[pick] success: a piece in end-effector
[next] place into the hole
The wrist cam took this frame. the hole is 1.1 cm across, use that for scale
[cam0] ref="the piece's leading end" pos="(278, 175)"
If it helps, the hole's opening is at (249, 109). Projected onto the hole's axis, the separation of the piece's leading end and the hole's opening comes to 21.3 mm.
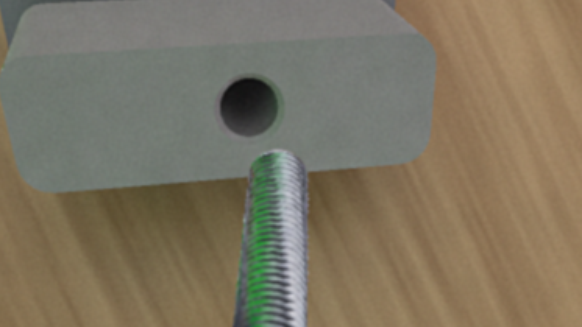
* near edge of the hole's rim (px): (238, 81)
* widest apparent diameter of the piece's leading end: 57 px
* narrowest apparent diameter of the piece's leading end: 51 px
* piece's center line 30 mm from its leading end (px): (272, 281)
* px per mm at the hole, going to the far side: 5.4
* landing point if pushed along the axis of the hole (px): (260, 130)
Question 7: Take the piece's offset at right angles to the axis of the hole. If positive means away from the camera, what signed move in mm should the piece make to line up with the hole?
-4.4 mm
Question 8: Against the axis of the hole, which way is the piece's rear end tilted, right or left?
left
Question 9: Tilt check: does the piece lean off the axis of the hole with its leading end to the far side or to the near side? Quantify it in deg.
near side, 2 degrees
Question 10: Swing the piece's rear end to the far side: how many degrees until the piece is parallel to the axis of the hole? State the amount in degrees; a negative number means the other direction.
-2
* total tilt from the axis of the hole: 12 degrees
